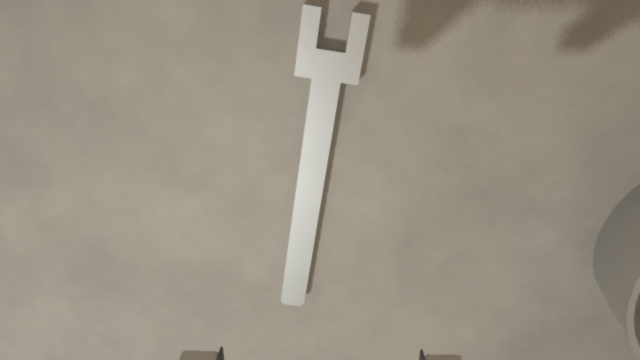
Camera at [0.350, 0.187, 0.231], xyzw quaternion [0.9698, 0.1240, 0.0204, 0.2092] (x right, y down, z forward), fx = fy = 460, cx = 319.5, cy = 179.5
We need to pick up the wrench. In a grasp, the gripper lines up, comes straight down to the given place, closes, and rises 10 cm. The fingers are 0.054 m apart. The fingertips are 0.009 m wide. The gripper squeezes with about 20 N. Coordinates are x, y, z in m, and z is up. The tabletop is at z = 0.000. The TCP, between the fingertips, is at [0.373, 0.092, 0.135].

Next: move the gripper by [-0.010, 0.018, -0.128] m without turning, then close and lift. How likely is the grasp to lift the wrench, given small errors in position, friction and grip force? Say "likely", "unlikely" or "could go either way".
could go either way

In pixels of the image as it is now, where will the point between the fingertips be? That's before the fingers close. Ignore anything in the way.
[314, 138]
